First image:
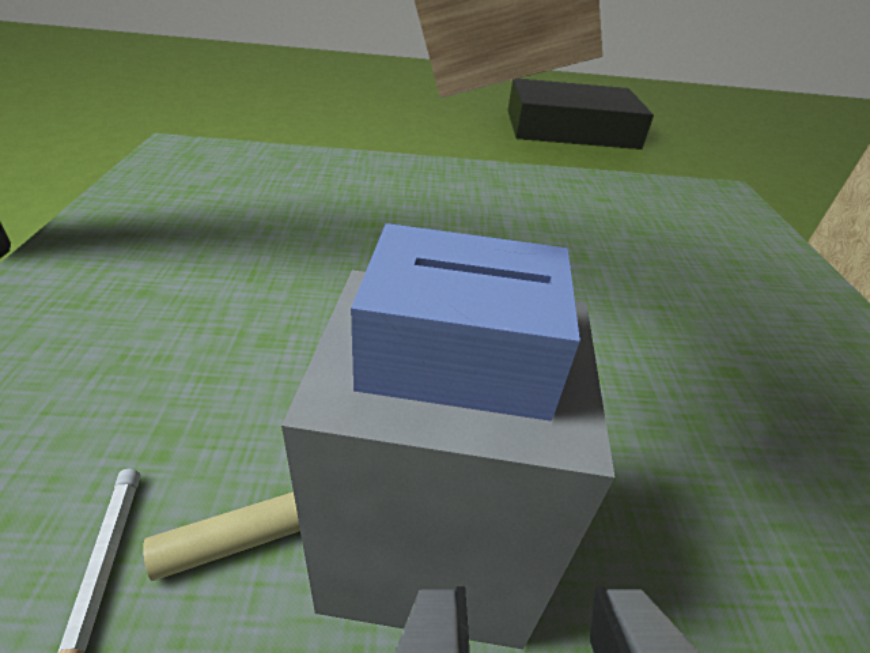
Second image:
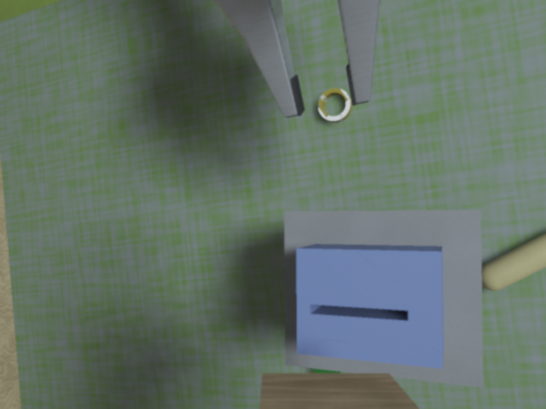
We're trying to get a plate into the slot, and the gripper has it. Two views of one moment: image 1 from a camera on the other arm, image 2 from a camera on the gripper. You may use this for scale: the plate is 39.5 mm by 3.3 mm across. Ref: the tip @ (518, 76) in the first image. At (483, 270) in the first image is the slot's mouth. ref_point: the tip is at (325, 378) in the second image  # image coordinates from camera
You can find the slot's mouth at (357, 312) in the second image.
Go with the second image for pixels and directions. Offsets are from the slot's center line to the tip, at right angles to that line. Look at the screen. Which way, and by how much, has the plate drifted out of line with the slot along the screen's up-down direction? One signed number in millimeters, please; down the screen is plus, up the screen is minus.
+10.7 mm
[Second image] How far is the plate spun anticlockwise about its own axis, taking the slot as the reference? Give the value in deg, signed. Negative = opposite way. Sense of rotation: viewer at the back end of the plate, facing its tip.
0
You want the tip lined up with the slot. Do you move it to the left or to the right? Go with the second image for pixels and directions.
right
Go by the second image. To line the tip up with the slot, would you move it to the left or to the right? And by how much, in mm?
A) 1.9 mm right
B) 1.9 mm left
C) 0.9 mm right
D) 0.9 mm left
C
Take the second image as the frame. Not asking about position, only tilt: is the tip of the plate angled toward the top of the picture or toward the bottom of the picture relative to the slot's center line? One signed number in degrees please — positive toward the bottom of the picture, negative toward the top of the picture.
3
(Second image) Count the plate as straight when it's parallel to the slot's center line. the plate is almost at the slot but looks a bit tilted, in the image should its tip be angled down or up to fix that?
its tip should be angled up.
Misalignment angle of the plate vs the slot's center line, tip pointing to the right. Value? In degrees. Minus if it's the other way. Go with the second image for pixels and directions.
-20
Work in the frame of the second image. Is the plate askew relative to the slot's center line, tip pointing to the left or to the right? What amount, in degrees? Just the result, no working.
left, 20°
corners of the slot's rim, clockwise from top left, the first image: (416, 257), (551, 276), (552, 284), (414, 264)
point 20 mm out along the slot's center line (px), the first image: (493, 208)
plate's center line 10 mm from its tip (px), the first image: (510, 32)
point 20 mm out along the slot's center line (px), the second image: (347, 323)
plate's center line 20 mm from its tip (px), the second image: (333, 400)
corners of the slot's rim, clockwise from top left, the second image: (310, 304), (408, 310), (408, 320), (310, 313)
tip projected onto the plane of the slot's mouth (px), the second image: (355, 338)
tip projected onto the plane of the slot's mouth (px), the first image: (488, 251)
